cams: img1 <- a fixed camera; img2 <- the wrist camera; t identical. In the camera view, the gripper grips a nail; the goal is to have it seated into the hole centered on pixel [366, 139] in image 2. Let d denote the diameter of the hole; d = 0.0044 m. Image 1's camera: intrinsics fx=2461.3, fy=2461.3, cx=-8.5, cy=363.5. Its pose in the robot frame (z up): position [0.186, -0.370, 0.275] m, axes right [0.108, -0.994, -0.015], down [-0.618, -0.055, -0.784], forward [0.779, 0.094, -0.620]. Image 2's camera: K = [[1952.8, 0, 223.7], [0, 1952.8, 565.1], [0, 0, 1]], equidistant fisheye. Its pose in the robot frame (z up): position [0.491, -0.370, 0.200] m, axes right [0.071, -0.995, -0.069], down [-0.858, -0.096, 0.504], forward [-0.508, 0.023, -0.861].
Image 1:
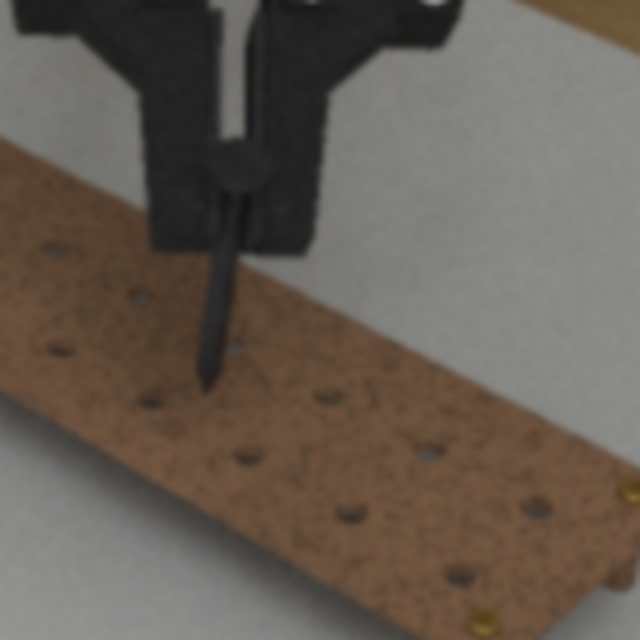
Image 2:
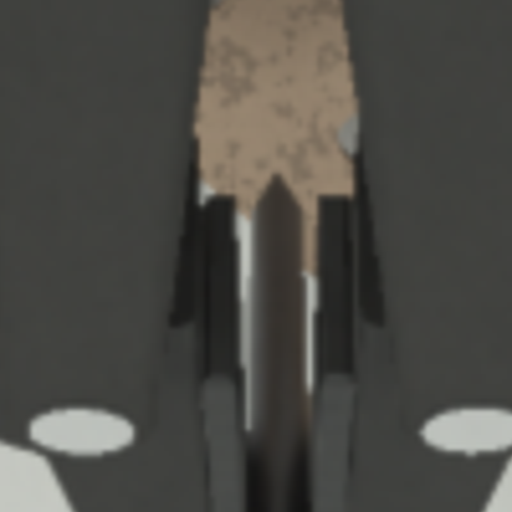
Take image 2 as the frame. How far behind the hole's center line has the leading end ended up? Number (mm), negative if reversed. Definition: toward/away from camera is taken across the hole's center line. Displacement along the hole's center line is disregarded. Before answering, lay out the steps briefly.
Image 2: leading end at (277, 174), hole at (366, 139)
Image 1: leading end at (205, 394), hole at (249, 454)
Let g be the gap along the axis, d the offset away from image 2's camera, and s the offset to the right in image 2
s ≈ -6.4 mm
In image 2 it looks 2.6 mm out along the axis: 0.31 g + 0.95 d + 0.07 s = 2.6
In image 1 it looks 7.7 mm out along the axis: 0.76 g - 0.65 d + 0.03 s = 7.7
Solving: g = 10.3 mm, d = -0.1 mm
Answer: -0.1

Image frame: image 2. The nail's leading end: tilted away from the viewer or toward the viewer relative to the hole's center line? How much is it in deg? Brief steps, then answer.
If it were straight, the nail would be seen about 19° from end-on
It's seen about 32° from end-on
Its rear end leans 32 - 19 = 13° away from the viewer, so its leading end points toward the viewer
Answer: Toward, 13°

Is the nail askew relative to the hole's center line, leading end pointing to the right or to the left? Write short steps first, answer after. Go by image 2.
Leading end at (277, 174)
30 mm back along its center line: (278, 437)
If it were straight, that would be at (254, 341)
The difference has a component of 29.6 px to the right
At about 16.93 px/mm, that's 29.6 / 16.93 = 1.7 mm
Its rear end leans asin(1.7 / 30) = 3° that way, so its leading end points to the left
Answer: Left

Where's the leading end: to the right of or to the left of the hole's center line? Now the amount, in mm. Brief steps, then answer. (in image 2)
Leading end at (277, 174), hole at (366, 139)
Gap along the axis ≈ 10.2 mm
Pushed straight in, it lands at (283, 132)
Its miss has a component of 83.4 px to the left
Scale that way ≈ 13.01 px/mm
Offset = 83.4 / 13.01 = 6.4 mm
Answer: Left, 6.4 mm
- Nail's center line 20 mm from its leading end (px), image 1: (219, 298)
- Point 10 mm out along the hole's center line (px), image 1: (252, 398)
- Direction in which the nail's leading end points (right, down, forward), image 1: [-0.03, 0.63, 0.78]
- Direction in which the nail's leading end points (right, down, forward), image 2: [0.02, -0.68, 0.73]
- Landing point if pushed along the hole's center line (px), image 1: (202, 452)
